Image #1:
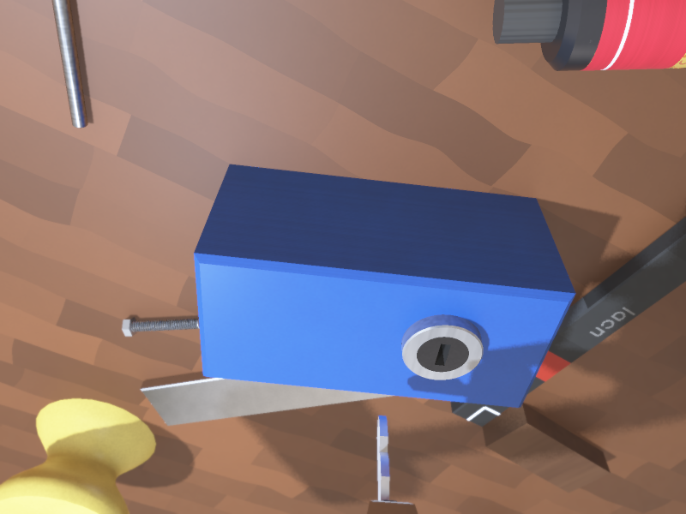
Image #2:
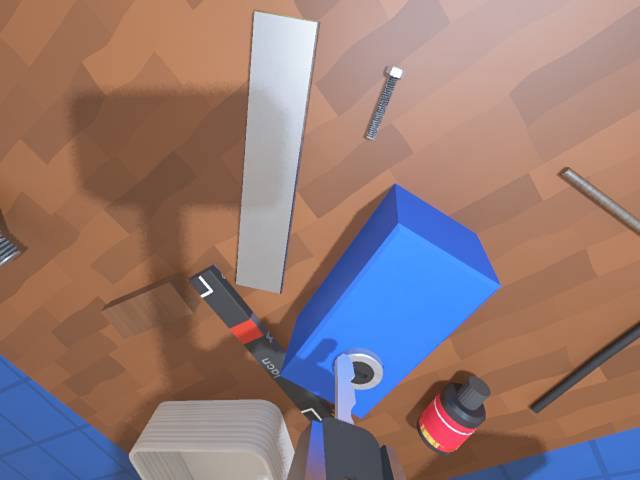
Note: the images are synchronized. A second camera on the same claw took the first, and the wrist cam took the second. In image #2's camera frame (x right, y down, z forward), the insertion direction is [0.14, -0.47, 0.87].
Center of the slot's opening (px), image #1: [442, 354]
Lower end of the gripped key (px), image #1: [381, 418]
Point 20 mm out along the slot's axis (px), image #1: [451, 421]
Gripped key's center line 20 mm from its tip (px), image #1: [383, 486]
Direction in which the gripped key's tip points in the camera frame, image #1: [0.03, -0.52, 0.85]
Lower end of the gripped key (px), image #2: [344, 356]
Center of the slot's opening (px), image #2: [358, 372]
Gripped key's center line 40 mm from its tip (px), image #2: [347, 463]
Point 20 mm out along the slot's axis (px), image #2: [355, 413]
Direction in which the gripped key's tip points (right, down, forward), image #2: [0.03, -0.52, 0.85]
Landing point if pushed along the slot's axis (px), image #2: [347, 336]
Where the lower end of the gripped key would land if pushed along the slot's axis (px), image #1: [381, 385]

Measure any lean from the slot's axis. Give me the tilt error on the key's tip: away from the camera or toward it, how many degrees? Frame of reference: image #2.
Toward the camera, 3°

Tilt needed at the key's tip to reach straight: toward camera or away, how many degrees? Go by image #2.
Away, 3°

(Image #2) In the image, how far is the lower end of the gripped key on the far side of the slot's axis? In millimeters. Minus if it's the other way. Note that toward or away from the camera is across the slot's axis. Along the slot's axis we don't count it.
-19

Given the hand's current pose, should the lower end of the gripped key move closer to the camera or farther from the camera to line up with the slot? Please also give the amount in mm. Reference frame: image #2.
Farther, 19 mm

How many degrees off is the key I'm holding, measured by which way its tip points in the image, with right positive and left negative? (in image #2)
-6°

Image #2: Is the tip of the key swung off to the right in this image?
No.
